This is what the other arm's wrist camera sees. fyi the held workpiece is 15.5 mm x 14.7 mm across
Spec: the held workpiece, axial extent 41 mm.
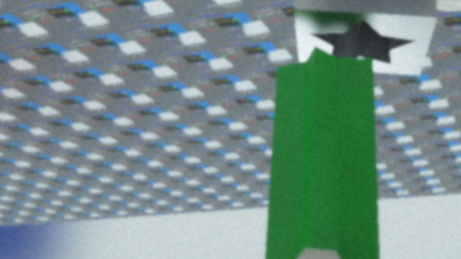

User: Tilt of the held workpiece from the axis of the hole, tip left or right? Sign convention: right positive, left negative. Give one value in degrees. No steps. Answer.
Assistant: -3
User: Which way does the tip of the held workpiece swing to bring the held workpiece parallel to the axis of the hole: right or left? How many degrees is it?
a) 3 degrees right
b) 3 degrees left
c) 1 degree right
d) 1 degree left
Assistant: a
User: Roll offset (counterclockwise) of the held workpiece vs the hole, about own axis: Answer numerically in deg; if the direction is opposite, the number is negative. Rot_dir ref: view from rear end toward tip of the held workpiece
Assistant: 14
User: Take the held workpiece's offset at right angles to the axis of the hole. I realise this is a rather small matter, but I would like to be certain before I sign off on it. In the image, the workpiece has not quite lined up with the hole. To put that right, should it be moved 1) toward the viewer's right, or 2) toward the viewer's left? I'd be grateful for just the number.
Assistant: 1
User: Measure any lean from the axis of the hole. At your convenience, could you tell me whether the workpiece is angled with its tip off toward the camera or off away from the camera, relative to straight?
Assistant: Away
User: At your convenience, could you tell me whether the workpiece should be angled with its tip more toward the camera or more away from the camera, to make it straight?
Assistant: Toward
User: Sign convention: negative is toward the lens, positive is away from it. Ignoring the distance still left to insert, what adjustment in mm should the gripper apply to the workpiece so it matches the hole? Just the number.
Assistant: -1.0
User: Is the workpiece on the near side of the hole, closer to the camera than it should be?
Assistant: No
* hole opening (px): [361, 44]
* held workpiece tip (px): [327, 69]
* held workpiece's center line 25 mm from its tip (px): [326, 237]
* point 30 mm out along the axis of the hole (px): [353, 247]
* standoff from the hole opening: 4.3 mm
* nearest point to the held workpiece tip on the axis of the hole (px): [360, 69]
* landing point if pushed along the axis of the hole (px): [329, 45]
